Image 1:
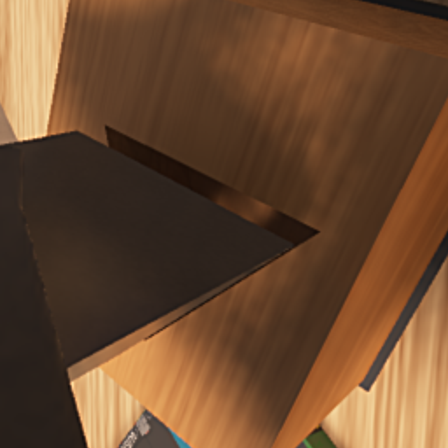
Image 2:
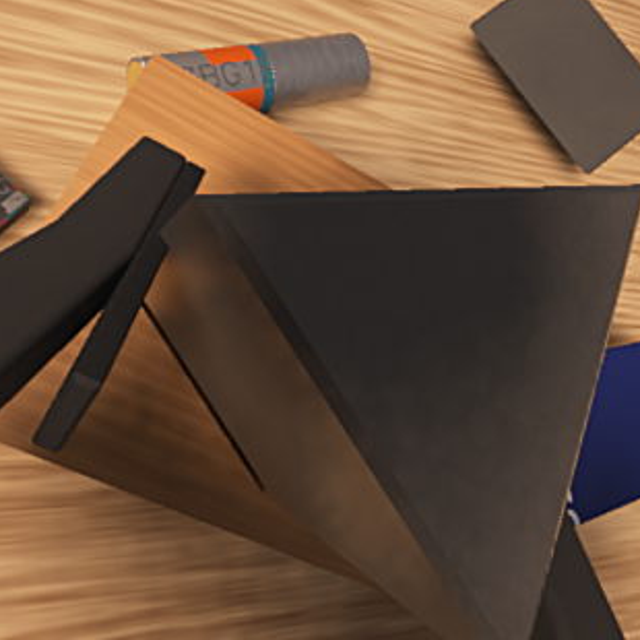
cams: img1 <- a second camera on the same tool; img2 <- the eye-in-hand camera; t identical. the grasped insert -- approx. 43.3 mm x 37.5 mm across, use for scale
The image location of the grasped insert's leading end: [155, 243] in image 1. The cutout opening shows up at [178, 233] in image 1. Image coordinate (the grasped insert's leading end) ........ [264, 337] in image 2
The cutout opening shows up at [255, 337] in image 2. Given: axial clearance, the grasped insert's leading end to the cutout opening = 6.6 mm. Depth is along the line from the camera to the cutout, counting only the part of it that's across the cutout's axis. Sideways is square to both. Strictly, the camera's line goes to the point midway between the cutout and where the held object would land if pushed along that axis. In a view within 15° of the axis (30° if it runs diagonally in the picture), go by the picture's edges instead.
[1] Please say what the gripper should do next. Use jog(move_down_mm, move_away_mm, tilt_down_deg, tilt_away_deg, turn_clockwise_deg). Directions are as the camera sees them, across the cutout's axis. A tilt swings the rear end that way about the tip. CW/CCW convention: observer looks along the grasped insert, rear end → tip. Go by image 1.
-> jog(0.0, 0.0, 0, 0, 0)
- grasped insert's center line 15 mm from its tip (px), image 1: [95, 267]
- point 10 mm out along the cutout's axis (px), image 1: [142, 248]
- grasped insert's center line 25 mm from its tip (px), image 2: [311, 338]
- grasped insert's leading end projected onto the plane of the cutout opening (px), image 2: [255, 337]
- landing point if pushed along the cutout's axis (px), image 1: [178, 233]
